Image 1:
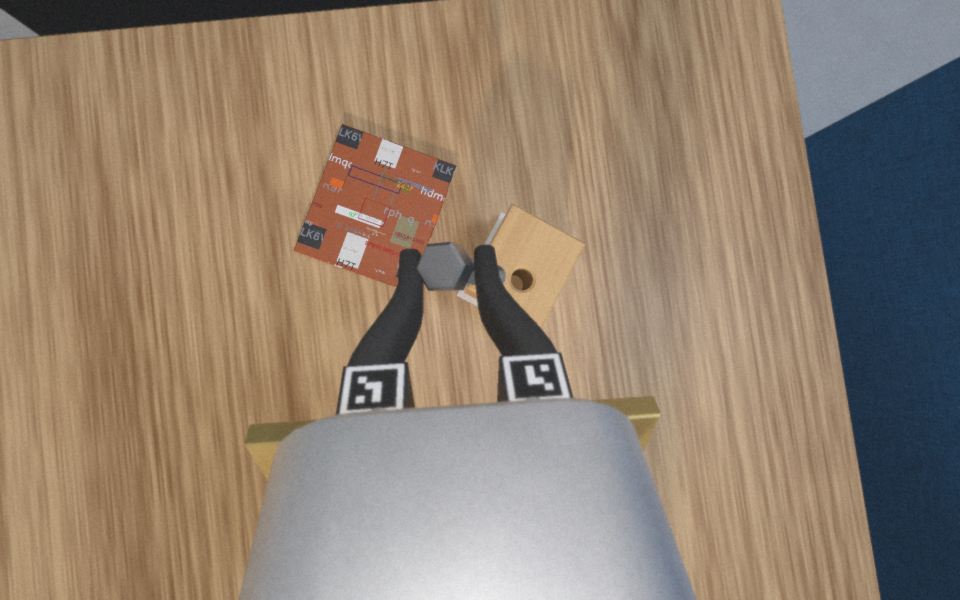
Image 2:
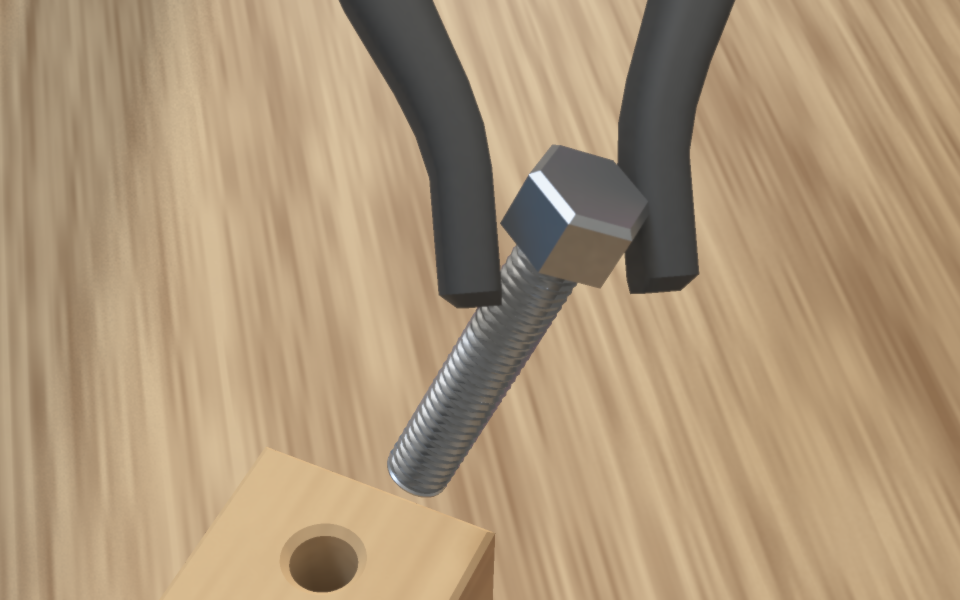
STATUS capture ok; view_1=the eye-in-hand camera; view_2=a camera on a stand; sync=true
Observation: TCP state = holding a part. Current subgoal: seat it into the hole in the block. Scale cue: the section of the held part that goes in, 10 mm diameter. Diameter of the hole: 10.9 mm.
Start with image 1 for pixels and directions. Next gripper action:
Swing the part's back end 23° to the right and 2° toward the top of the picture, pivoting on its tip. Move the part 14.7 mm to the right and 0.5 mm toward the top of the picture. Then push it straight in.
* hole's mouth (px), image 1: (522, 279)
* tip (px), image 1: (495, 275)
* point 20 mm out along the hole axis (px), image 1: (528, 274)
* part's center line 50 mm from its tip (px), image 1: (450, 268)
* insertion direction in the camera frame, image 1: [-0.05, 0.05, 1.00]
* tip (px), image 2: (415, 473)
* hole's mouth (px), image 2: (323, 558)
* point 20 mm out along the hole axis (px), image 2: (316, 479)
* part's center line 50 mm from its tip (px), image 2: (562, 237)
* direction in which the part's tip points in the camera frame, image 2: [-0.41, 0.68, 0.61]
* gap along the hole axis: 19.8 mm
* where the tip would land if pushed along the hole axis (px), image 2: (417, 551)
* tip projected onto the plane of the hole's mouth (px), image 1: (491, 280)
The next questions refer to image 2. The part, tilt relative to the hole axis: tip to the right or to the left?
left
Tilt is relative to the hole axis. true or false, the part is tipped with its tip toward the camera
true
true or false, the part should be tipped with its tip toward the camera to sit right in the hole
false
